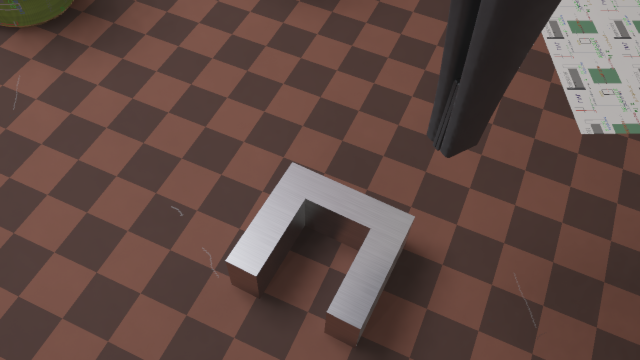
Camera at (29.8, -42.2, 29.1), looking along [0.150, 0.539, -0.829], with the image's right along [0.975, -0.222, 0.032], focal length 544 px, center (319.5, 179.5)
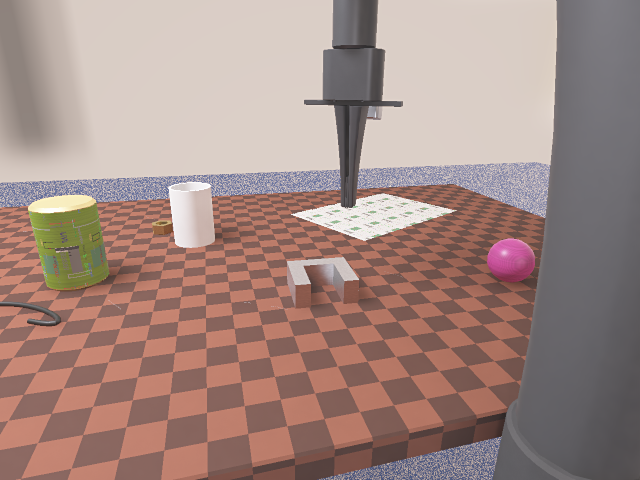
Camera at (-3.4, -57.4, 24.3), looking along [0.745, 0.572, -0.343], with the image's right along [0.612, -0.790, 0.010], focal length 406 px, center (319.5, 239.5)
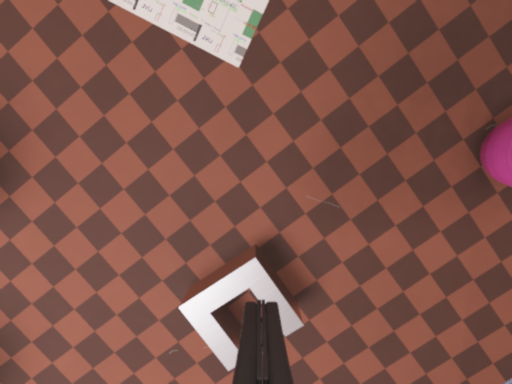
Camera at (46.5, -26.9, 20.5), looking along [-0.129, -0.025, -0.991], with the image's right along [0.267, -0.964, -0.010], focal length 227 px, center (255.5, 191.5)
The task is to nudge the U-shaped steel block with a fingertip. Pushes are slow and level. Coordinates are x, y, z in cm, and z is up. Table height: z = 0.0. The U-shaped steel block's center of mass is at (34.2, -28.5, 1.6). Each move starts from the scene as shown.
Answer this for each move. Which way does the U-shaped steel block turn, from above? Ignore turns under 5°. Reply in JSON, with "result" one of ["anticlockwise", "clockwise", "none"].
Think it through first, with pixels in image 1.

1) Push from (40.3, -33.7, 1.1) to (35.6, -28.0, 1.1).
Center of mass: (326, 242)
Path: (458, 309) to (347, 234)
Looking along the push, its line passes 1.4 cm right of the center of mass.
Pushing on the right turns it counterclockwise.
Answer: {"result": "anticlockwise"}

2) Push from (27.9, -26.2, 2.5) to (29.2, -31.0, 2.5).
Center of mass: (326, 242)
Path: (207, 218) to (245, 294)
Looking along the push, its line passes 5.4 cm right of the center of mass.
Pushing on the right turns it counterclockwise.
Answer: {"result": "anticlockwise"}

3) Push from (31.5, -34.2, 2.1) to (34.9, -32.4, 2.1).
Center of mass: (326, 242)
Path: (299, 347) to (357, 300)
Looking along the push, its line passes 3.8 cm right of the center of mass.
Pushing on the right turns it counterclockwise.
Answer: {"result": "anticlockwise"}

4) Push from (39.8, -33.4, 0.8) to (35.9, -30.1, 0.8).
Center of mass: (326, 242)
Path: (445, 308) to (362, 268)
Looking along the push, its line passes 0.1 cm left of the center of mass.
That leaves almost no lever to turn it.
Answer: {"result": "none"}

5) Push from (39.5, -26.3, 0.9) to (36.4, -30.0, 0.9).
Center of mass: (326, 242)
Path: (402, 199) to (370, 263)
Looking along the push, its line passes 2.7 cm left of the center of mass.
Pushing on the left turns it clockwise.
Answer: {"result": "clockwise"}

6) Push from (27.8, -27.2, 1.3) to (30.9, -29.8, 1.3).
Center of mass: (326, 242)
Path: (211, 244) to (273, 276)
Looking along the push, its line passes 3.1 cm right of the center of mass.
Pushing on the right turns it counterclockwise.
Answer: {"result": "anticlockwise"}
